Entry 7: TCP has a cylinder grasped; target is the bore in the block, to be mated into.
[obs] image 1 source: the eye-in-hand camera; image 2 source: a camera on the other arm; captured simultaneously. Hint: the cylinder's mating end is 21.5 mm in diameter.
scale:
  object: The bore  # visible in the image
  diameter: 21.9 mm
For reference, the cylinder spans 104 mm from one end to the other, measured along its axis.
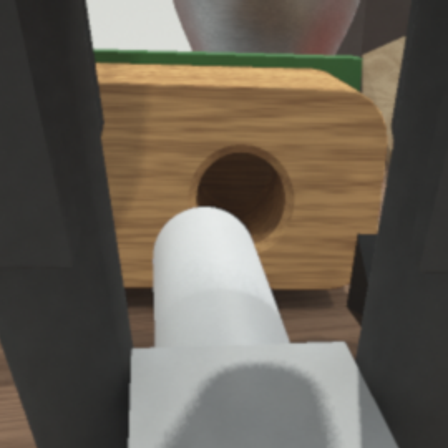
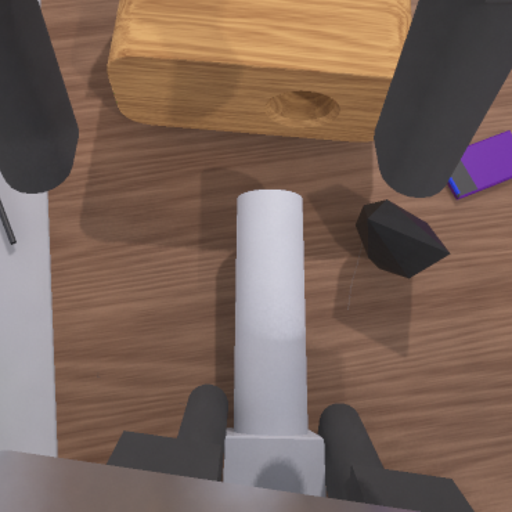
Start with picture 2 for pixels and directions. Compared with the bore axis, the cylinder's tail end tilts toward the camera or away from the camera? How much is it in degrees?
away, 3 degrees

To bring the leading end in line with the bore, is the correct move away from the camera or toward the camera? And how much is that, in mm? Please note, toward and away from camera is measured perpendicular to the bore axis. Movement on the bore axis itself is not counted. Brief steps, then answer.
Picture 2: leading end at [269, 199], bore at [301, 110]
Picture 1: leading end at [204, 260], bore at [241, 202]
Let g be the gap along the axis, d the offset away from picture 2's camera, and s the offset to the right in picture 2
s ≈ -9.5 mm
In picture 2 it looks 29.5 mm out along the axis: 0.88 g + 0.48 d + 0.01 s = 29.5
In picture 1 it looks 9.4 mm out along the axis: 0.21 g + 0.97 d + 0.12 s = 9.4
Solving: g = 31.4 mm, d = 4.1 mm
Final answer: toward, 4.1 mm

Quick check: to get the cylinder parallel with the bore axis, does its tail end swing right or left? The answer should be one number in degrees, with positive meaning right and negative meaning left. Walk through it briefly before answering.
Leading end at [269, 199]
50 mm back along its center line: [270, 357]
If it were straight, that would be at [260, 356]
The difference has a component of 9.3 px right
At about 3.34 px/mm, that's 9.3 / 3.34 = 2.8 mm
Its tail end leans asin(2.8 / 50) = 3° that way, so its leading end points left
Final answer: -3
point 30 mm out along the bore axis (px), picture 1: [247, 235]
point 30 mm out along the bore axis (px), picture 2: [299, 191]
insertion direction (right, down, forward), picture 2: [0.08, -0.92, 0.38]
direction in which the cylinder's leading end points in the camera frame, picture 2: [0.02, -0.94, 0.34]
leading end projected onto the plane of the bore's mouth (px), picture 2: [274, 114]
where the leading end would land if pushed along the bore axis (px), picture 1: [204, 222]

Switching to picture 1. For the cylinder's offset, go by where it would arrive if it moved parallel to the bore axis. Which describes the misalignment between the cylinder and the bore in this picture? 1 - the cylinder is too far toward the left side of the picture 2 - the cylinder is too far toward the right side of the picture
1

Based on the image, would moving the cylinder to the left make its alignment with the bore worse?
Yes
